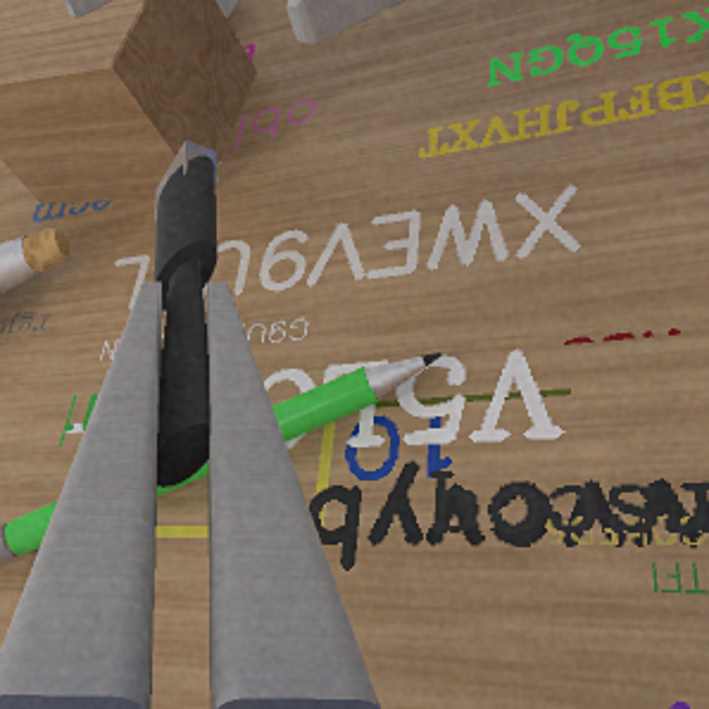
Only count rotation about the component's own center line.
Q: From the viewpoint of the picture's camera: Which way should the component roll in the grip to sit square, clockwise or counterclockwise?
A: Counterclockwise
